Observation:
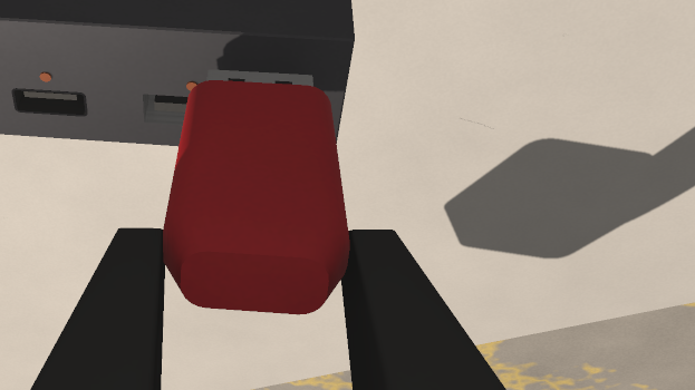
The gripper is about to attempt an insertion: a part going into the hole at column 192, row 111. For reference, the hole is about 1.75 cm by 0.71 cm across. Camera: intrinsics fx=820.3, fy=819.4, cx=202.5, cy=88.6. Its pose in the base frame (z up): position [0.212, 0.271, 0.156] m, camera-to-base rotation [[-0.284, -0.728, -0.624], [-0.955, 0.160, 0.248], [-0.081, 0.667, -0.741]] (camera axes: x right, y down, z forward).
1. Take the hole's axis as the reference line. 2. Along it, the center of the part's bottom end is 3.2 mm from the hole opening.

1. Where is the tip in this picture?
(259, 89)
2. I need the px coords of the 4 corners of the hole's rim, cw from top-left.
(142, 94), (242, 100), (240, 129), (144, 122)
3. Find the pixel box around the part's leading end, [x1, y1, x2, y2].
[207, 68, 312, 110]
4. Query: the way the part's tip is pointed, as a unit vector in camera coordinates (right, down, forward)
[0.07, -0.46, 0.88]
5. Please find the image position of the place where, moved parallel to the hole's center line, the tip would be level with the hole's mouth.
(259, 77)
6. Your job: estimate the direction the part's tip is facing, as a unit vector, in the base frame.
[-0.24, 0.08, -0.97]
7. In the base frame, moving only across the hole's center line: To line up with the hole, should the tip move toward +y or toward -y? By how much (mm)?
+y, 13.7 mm
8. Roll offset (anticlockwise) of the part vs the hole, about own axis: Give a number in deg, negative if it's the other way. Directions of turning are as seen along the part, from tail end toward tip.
0
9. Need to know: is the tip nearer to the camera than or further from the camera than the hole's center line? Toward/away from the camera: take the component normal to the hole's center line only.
nearer
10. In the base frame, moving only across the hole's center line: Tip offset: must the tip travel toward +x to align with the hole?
no
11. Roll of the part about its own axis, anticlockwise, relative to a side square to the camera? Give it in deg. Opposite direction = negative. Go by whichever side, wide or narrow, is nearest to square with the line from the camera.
-2
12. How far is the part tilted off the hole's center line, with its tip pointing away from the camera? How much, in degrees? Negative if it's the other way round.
14
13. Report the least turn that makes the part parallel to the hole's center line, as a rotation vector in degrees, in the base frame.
[-4, -14, 0]
